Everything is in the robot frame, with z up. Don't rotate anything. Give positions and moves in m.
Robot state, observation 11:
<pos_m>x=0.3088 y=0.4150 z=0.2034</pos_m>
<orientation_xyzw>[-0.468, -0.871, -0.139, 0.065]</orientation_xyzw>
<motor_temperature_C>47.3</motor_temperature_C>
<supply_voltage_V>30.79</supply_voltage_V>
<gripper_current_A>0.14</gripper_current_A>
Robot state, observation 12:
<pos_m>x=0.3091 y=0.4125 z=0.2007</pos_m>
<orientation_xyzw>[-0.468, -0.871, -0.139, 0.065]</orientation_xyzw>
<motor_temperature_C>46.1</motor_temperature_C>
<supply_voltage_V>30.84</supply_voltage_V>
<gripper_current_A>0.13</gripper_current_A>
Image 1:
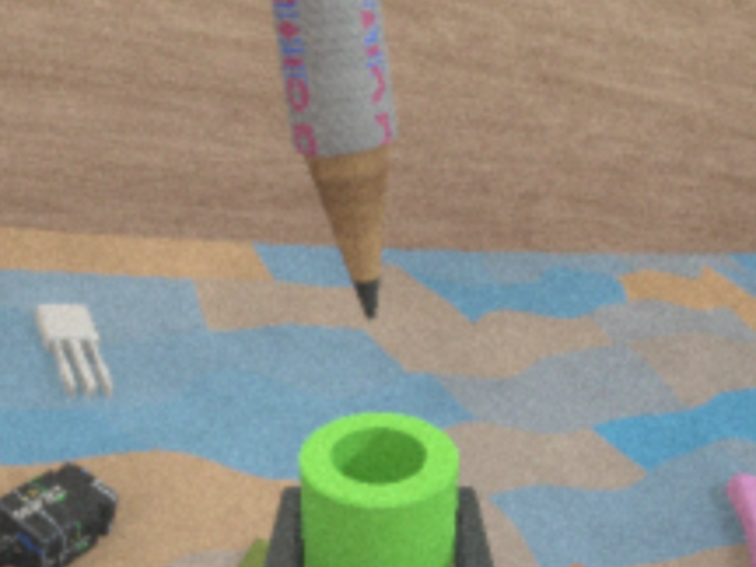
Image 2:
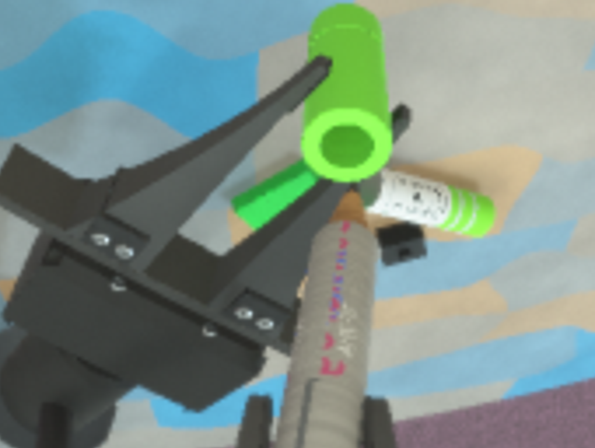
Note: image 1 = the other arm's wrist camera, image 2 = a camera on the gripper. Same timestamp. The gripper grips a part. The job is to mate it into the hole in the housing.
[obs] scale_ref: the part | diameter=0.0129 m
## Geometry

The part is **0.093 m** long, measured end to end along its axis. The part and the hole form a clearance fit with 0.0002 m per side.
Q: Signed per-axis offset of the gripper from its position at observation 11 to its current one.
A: x=0.0003 y=-0.0025 z=-0.0027
